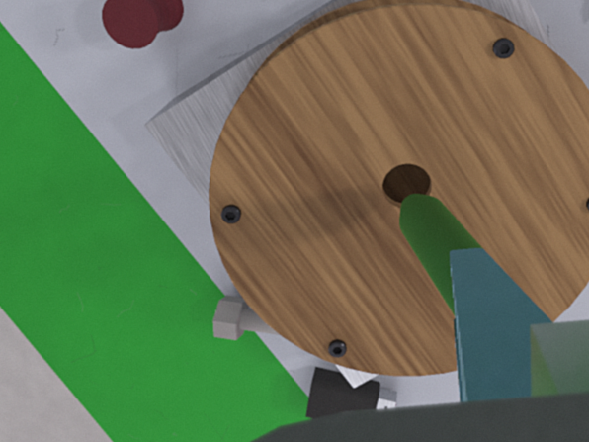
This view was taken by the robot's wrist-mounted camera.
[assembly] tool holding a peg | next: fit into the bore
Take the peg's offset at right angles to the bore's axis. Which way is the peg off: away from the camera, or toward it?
away

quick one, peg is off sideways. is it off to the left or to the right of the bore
to the right

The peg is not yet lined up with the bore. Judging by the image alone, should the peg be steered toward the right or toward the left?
Toward the left

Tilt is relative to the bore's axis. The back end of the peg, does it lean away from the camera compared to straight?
No

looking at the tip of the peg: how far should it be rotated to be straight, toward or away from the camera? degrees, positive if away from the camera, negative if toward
-4.4°

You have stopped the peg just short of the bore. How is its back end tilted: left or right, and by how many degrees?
Right, 12.1°

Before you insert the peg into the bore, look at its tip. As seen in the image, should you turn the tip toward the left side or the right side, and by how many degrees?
The right side, 12.1 degrees
